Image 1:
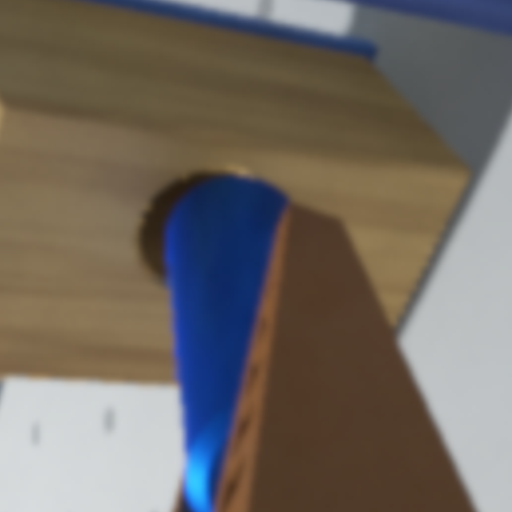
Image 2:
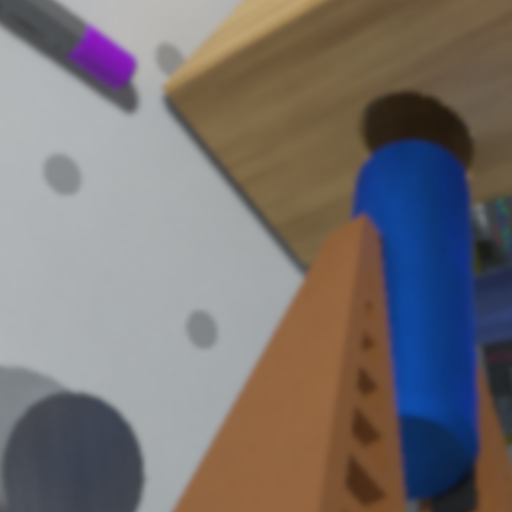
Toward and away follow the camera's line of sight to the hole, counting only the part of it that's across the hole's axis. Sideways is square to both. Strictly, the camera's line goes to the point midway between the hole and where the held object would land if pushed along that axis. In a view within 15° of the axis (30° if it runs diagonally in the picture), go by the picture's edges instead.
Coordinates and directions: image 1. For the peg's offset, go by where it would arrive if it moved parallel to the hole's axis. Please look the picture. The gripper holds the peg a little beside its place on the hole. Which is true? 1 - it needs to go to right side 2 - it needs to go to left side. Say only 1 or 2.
2
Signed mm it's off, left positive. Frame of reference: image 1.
-4 mm
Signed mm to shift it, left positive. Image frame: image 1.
4 mm
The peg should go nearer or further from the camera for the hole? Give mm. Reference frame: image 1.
Further, 2 mm.
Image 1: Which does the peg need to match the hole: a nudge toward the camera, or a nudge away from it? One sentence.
It needs a nudge away from the camera.
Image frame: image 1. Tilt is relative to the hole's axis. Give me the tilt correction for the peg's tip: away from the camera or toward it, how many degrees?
Toward the camera, 18°
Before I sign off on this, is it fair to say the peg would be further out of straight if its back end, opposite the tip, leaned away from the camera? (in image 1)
No
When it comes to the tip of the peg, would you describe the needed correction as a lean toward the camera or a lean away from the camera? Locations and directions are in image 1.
Toward
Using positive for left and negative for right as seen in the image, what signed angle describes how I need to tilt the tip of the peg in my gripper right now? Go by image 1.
8°
